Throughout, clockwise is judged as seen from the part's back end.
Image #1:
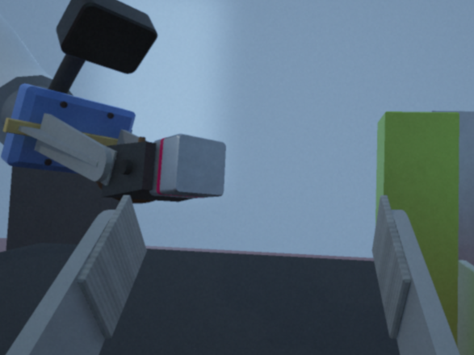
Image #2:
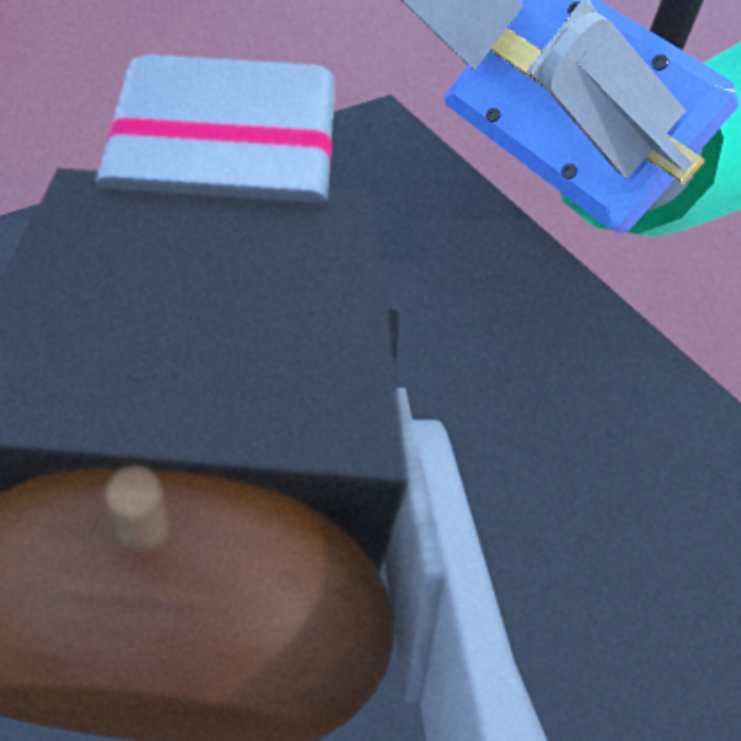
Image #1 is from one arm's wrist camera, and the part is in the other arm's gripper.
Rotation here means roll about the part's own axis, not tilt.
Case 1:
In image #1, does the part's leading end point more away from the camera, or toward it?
Toward
